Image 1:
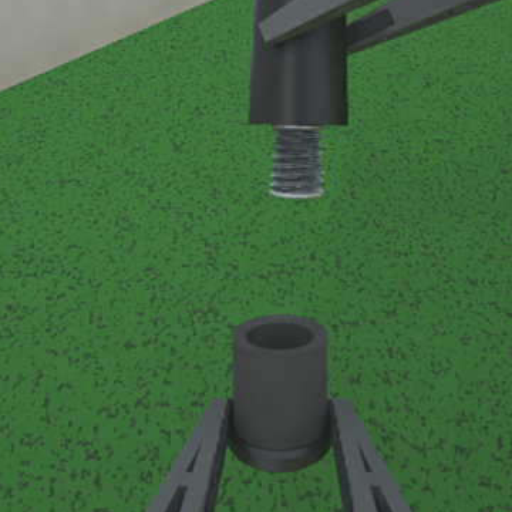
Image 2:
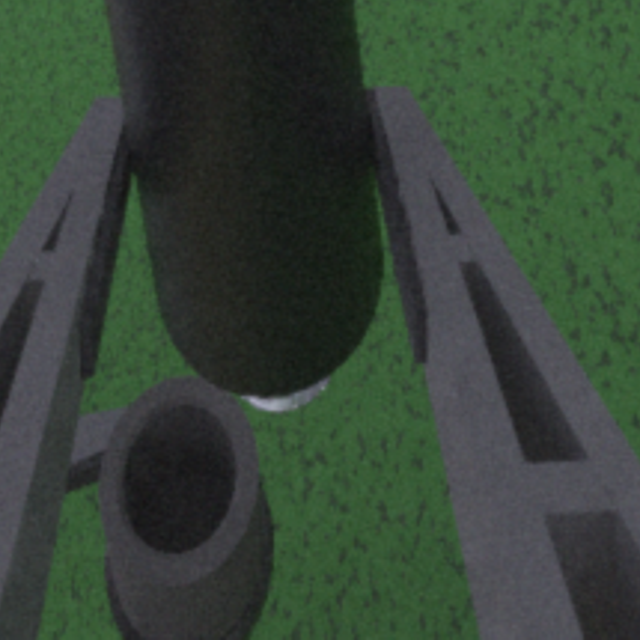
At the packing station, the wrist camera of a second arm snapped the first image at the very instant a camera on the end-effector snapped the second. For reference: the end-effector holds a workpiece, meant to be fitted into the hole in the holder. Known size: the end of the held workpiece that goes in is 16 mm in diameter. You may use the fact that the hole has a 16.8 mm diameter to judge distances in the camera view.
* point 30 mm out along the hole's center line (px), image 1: (280, 211)

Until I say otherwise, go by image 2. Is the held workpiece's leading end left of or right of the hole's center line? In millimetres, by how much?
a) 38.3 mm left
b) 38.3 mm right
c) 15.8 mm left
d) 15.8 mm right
d

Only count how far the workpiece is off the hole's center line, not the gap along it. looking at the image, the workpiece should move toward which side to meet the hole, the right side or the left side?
the left side
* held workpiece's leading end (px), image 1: (296, 194)
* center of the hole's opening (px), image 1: (280, 332)
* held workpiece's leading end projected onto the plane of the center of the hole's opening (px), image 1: (296, 309)
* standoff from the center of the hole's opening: 32.7 mm
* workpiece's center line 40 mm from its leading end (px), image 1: (299, 52)

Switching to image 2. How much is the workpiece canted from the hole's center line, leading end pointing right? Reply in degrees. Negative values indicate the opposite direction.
3

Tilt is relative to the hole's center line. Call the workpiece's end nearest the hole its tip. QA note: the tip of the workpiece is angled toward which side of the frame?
Right
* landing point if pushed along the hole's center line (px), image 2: (287, 468)
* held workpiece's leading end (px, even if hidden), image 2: (281, 340)
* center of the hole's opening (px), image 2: (179, 472)
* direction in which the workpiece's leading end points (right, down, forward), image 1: [-0.01, 1.00, 0.05]

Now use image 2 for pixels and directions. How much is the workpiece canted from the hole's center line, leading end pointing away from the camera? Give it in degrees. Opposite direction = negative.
1
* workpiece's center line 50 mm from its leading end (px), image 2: (245, 95)
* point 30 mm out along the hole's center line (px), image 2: (162, 357)
